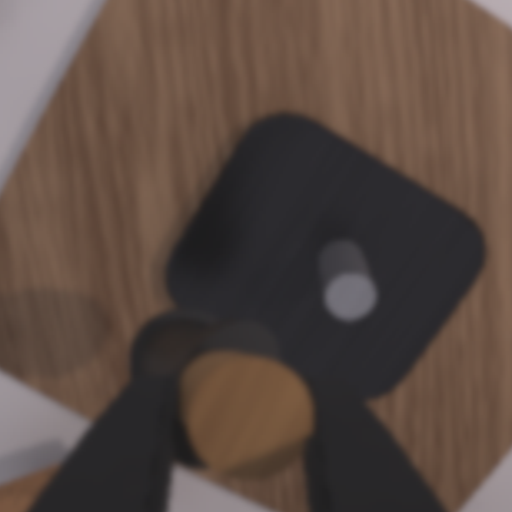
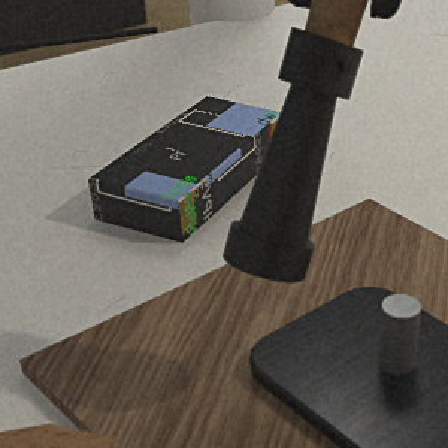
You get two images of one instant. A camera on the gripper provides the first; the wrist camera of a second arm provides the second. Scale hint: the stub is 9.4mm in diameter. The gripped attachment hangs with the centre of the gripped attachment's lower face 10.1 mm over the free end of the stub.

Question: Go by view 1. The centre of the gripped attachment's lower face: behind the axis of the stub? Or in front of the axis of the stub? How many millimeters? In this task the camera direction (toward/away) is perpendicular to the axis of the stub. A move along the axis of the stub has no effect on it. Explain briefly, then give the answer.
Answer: View 1: leading end at (181, 361), stub at (350, 296)
View 2: leading end at (264, 267), stub at (401, 305)
Let g be the gap along the axis, d the offset away from view 1's camera, and s the offset to the right in view 1
s ≈ -31.8 mm
In view 1 it looks 3.1 mm out along the axis: 0.42 g + 0.88 d + 0.21 s = 3.1
In view 2 it looks 6.1 mm out along the axis: 0.8 g - 0.6 d - 0.05 s = 6.1
Solving: g = 10.3 mm, d = 6.2 mm
So: 6.2 mm behind
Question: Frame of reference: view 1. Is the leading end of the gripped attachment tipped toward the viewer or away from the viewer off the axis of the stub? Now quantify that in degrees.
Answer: 23° away
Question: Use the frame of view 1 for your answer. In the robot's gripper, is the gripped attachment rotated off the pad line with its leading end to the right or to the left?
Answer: left
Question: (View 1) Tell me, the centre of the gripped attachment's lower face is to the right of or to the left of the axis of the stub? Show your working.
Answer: Leading end at (181, 361), stub at (350, 296)
Gap along the axis ≈ 10.1 mm
Pushed straight on, it lands at (184, 336)
Its miss has a component of 168.6 px to the left
Scale that way ≈ 5.3 px/mm
Offset = 168.6 / 5.3 = 31.8 mm
So: left
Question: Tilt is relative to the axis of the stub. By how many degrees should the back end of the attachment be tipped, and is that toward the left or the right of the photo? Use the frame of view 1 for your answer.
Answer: 11°, toward the left.
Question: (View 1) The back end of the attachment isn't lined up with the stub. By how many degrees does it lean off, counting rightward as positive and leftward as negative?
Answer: +11°
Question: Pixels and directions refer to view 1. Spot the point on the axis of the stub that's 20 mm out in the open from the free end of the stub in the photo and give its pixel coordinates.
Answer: (364, 345)
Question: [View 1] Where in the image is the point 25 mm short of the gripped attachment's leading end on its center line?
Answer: (196, 374)
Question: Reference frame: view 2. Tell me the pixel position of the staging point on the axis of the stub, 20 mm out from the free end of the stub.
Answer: (407, 235)
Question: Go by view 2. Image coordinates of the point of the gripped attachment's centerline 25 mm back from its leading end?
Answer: (293, 163)
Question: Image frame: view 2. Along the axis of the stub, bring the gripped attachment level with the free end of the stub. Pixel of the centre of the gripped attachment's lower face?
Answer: (265, 302)
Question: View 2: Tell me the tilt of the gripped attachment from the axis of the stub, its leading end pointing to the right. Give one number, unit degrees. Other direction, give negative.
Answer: -15
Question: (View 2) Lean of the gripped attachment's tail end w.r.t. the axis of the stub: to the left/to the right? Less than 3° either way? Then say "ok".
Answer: right
